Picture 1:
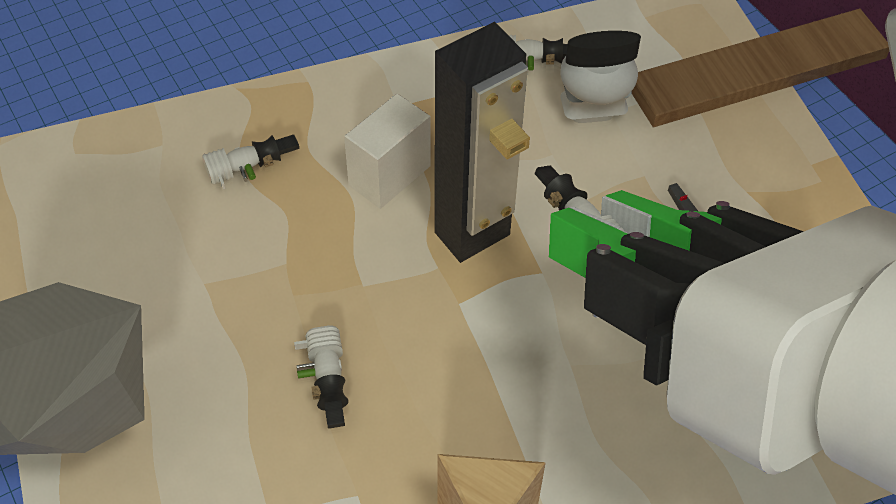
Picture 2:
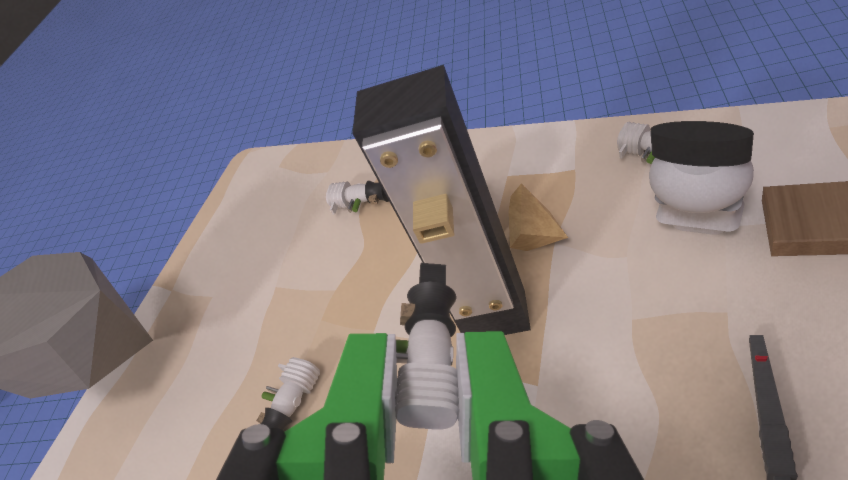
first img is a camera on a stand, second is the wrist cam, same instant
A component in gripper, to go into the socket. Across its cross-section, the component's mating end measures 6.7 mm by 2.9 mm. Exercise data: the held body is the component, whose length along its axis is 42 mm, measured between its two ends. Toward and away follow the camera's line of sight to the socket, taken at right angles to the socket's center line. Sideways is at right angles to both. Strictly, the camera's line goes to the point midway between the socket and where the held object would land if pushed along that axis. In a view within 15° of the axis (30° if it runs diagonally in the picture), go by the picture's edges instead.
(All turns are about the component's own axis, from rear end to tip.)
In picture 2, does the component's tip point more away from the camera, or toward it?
away
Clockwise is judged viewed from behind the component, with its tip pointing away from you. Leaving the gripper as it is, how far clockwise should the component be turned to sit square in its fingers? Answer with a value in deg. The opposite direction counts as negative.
-5
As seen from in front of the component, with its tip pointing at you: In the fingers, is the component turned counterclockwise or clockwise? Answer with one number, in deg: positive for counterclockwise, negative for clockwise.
5
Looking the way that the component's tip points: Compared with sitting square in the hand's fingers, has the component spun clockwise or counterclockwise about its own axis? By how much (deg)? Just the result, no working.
clockwise, 5 deg
